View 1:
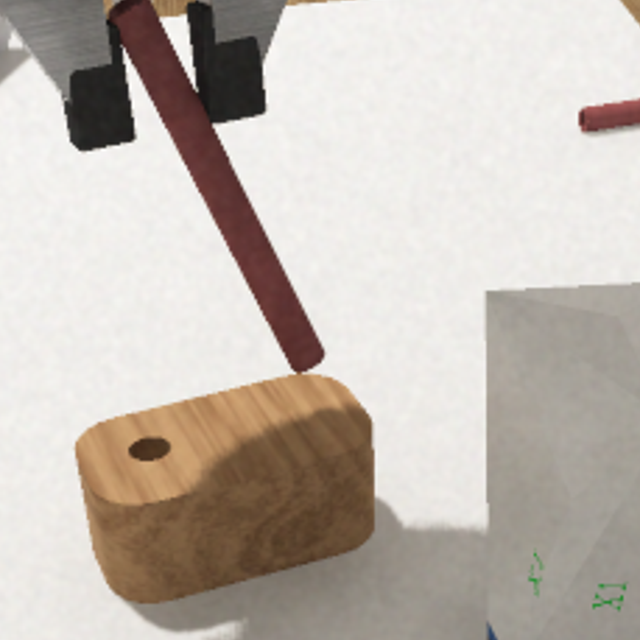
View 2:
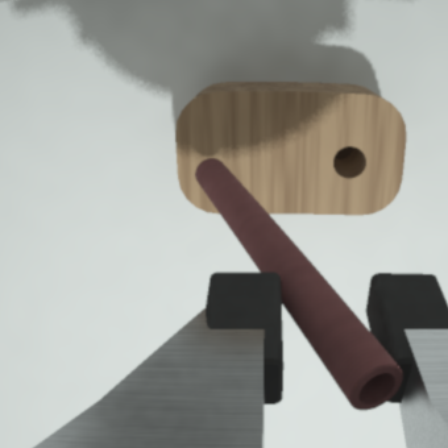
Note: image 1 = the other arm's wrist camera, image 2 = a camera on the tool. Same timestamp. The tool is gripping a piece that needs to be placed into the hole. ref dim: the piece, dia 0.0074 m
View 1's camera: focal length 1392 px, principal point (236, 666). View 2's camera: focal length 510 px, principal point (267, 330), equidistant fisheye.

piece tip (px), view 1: (308, 360)
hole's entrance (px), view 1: (149, 448)
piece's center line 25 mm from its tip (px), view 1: (254, 254)
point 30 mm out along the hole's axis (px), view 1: (130, 310)
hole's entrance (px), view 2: (349, 162)
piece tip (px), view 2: (210, 173)
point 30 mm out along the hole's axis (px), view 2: (371, 201)
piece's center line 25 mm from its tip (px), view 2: (244, 215)
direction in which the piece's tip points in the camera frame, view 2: [-0.35, -0.58, 0.73]
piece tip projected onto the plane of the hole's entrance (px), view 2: (215, 161)
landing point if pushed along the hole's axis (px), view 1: (310, 408)
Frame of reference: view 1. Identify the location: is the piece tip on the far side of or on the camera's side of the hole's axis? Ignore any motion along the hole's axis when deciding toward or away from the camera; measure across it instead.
far side
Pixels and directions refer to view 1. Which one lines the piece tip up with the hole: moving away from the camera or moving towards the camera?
towards
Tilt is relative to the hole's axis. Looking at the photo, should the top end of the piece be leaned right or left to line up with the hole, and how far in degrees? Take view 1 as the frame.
Right, 21.2°
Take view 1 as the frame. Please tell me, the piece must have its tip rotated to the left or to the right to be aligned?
To the left.
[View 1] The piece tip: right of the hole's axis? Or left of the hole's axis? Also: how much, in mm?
33 mm right
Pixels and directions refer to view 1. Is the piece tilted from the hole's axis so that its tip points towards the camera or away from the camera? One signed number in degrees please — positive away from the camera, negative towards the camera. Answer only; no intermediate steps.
+1.1
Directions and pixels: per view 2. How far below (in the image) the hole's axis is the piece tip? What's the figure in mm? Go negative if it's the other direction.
0
